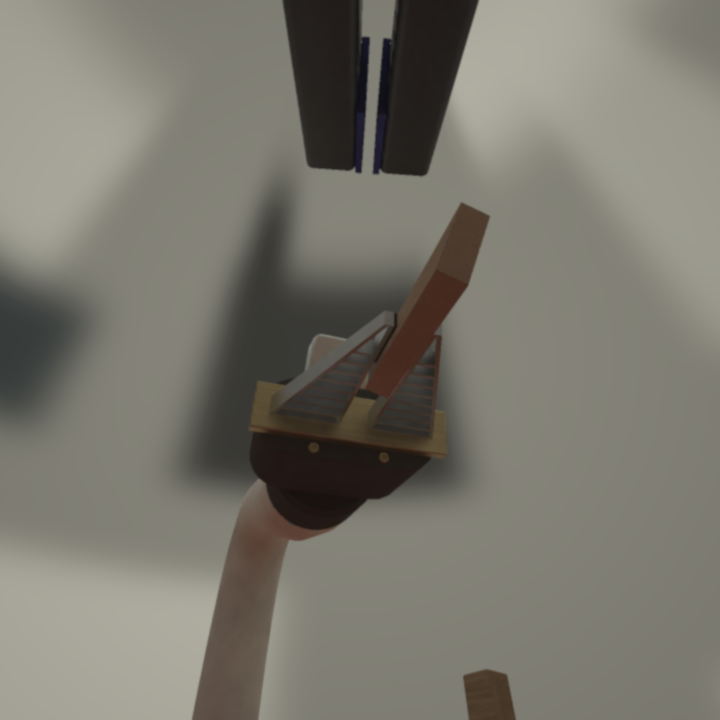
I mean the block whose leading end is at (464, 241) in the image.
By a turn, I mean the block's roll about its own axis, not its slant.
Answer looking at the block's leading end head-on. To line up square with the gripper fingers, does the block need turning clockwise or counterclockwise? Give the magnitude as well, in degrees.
counterclockwise, 17°

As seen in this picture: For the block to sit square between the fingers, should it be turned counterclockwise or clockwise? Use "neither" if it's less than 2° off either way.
counterclockwise
